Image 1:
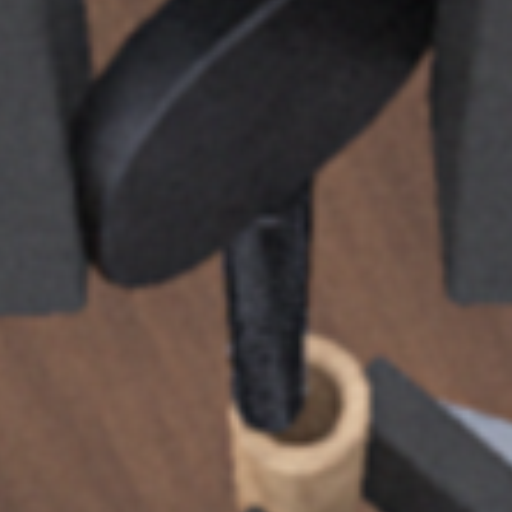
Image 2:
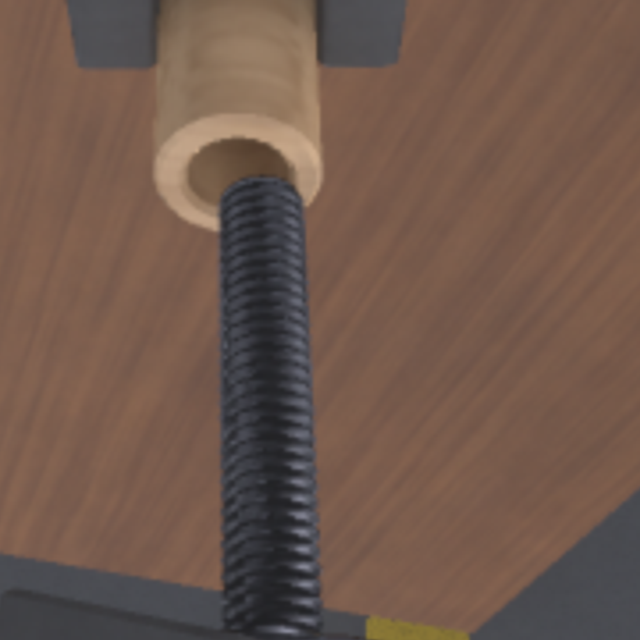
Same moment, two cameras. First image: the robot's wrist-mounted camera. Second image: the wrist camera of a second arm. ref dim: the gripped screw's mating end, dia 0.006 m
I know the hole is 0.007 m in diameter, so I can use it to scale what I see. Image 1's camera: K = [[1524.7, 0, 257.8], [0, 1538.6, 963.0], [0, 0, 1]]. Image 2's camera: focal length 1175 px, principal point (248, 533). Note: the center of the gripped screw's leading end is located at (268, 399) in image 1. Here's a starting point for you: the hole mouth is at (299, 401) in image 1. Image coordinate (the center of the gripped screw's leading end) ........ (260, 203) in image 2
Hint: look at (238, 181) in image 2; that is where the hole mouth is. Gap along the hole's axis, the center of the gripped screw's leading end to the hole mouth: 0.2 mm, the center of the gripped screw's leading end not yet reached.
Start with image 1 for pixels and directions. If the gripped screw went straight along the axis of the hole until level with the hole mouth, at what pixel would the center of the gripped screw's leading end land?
(268, 400)
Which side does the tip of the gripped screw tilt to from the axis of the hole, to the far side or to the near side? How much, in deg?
far side, 1 degree
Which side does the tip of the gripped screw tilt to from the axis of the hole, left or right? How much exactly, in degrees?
0 degrees
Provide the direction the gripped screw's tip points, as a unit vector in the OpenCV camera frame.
[0.01, 0.04, 1.00]
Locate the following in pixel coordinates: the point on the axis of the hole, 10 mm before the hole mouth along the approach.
(300, 344)
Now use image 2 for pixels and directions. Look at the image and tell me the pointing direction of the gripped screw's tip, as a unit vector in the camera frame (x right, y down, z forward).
[-0.02, -0.90, 0.45]
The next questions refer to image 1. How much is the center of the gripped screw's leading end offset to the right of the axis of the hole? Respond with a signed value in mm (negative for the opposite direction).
-2
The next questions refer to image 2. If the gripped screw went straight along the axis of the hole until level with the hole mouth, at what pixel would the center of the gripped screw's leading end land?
(260, 201)
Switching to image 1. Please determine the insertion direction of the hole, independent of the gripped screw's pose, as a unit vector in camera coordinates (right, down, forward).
[0.02, 0.05, 1.00]
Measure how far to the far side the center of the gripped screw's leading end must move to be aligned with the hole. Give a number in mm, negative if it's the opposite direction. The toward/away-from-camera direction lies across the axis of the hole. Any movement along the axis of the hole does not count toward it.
0
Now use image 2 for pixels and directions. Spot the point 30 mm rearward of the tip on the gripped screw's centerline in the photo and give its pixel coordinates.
(272, 607)
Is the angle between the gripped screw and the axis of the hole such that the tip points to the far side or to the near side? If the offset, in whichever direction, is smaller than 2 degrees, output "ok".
ok
